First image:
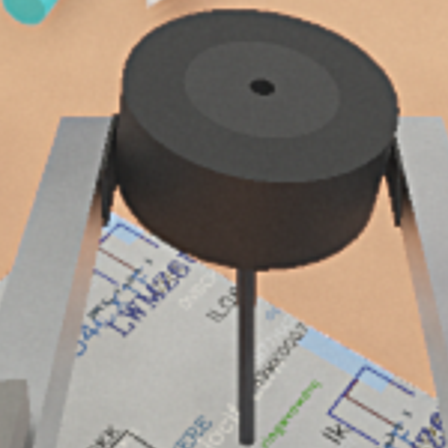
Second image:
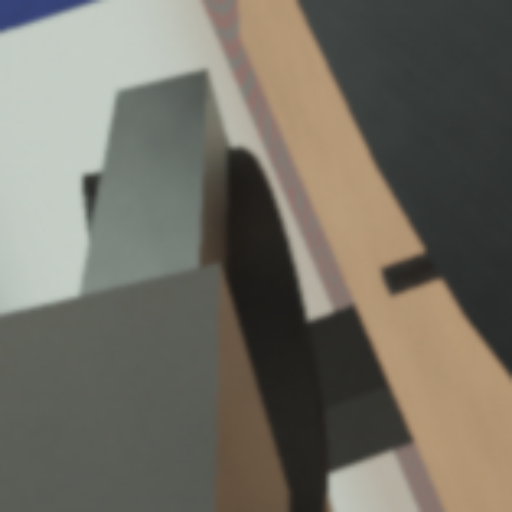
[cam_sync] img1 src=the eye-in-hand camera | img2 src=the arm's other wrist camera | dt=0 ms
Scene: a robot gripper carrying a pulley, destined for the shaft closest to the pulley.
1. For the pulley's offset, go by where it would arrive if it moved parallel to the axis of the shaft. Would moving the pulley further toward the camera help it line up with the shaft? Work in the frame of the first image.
No

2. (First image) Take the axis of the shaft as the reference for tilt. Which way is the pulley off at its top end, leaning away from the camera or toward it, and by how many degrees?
Away from the camera, 3°

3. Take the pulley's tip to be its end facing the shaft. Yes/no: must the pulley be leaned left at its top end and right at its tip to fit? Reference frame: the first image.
yes
